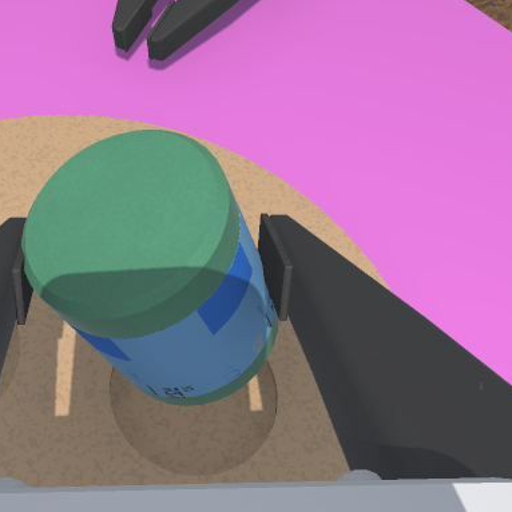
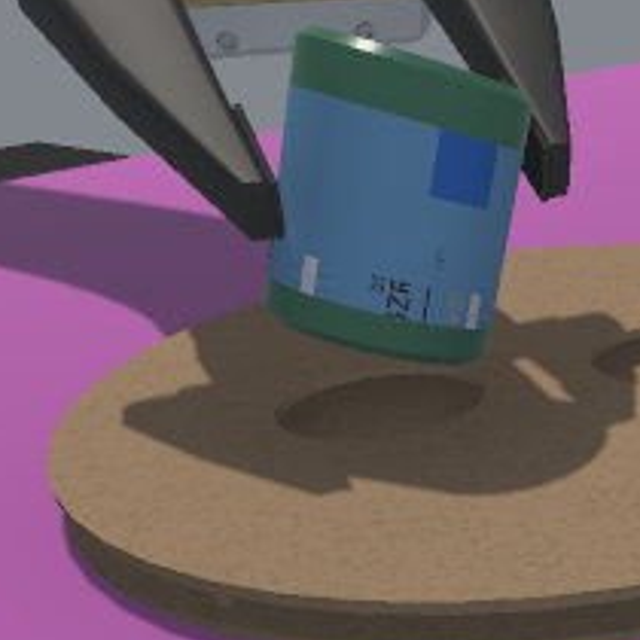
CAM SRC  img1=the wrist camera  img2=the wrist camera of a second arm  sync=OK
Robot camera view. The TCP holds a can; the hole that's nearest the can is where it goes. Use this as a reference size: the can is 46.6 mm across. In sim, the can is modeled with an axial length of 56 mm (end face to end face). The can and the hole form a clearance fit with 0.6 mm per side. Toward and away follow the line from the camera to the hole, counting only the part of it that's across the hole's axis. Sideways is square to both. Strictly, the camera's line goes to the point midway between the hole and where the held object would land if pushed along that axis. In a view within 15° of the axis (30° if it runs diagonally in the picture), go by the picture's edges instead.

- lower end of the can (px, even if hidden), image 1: (195, 322)
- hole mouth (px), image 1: (193, 387)
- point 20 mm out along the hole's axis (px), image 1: (198, 356)
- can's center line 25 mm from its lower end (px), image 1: (165, 280)
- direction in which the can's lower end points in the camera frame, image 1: [0.35, 0.57, 0.75]
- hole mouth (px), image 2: (381, 399)
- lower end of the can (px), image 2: (377, 336)
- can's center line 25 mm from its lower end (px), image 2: (395, 219)
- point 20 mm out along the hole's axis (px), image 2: (362, 315)
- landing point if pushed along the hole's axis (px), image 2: (394, 414)
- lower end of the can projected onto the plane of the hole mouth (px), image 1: (190, 352)

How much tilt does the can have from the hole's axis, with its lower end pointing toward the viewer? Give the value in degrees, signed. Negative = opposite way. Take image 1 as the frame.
-7.6

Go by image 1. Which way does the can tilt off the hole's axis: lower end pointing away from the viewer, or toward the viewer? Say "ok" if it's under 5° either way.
away

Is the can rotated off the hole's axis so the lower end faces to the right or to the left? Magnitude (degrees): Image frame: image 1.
20.0° right

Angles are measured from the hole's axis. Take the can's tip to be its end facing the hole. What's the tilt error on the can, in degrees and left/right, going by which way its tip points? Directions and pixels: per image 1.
20.0° right

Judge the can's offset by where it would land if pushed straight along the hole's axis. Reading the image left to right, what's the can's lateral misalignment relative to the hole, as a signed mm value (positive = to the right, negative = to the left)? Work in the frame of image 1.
-2.5 mm

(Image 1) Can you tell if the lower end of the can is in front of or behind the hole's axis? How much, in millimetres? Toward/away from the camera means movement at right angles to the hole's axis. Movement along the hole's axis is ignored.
10.5 mm behind

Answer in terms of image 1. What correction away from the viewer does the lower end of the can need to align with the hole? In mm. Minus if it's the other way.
-10.5
